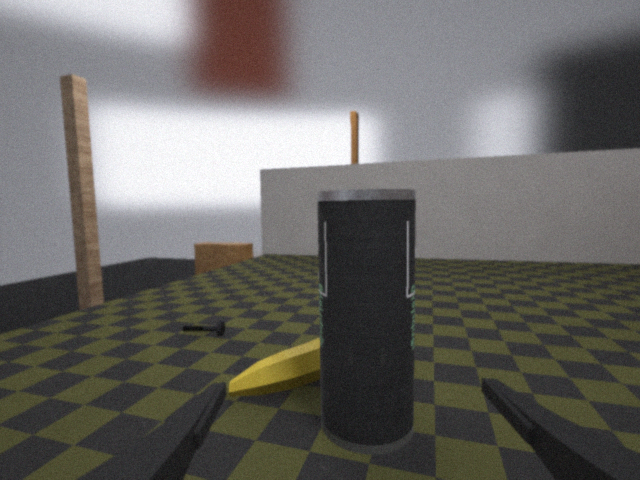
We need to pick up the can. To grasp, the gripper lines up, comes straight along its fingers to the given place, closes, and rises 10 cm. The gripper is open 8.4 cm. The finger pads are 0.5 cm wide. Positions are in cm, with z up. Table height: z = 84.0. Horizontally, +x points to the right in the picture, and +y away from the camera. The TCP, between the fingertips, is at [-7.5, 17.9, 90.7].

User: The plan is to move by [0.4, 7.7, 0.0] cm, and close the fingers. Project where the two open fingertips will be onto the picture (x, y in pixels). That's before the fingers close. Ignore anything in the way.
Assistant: [271, 315] and [424, 312]

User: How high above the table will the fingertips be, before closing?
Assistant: 6.7 cm

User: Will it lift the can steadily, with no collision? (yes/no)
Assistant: yes

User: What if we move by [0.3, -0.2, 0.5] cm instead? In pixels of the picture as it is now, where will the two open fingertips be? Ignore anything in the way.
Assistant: [234, 377] and [494, 372]

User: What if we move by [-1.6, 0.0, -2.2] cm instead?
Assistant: [182, 451] and [431, 447]
